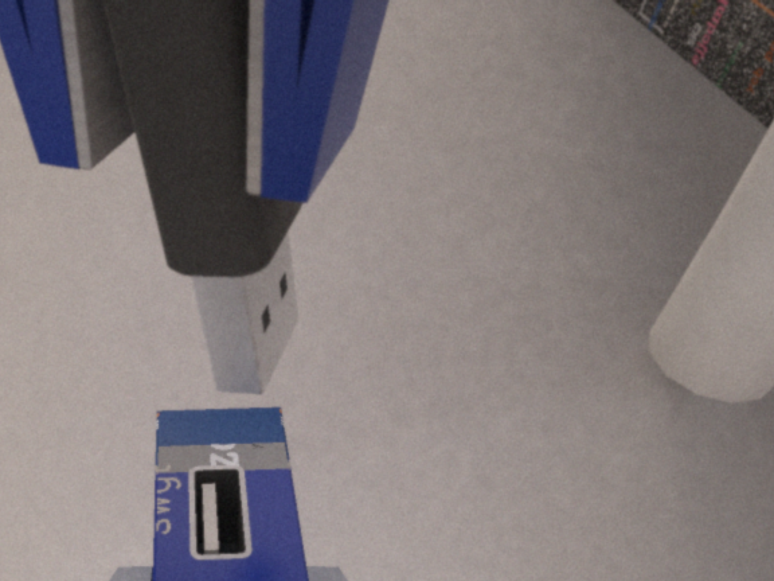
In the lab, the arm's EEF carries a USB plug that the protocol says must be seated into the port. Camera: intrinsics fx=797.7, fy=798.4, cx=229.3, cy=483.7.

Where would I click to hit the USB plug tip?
[259, 354]

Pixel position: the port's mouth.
[218, 509]

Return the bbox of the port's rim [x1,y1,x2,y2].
[193, 468, 246, 555]

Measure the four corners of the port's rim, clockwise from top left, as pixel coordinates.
[193, 470], [238, 468], [246, 553], [196, 555]

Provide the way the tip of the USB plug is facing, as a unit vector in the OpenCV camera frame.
[0.16, 0.71, 0.68]

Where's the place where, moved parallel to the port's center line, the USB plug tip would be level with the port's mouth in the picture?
[255, 486]

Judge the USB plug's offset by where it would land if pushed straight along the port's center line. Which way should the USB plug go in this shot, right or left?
It should go left.

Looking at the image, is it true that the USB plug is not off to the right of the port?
No

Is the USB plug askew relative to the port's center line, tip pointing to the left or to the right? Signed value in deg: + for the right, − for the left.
10

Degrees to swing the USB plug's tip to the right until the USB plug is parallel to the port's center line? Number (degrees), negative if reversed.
-10

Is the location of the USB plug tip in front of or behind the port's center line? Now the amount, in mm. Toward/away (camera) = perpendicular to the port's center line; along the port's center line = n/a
3.5 mm behind

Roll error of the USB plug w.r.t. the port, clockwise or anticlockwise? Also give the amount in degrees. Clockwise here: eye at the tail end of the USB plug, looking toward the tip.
22° clockwise

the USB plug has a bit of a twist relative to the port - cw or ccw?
cw

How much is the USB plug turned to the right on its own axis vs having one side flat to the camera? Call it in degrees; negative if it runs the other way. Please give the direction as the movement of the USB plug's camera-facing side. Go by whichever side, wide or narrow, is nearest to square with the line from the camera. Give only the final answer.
-23
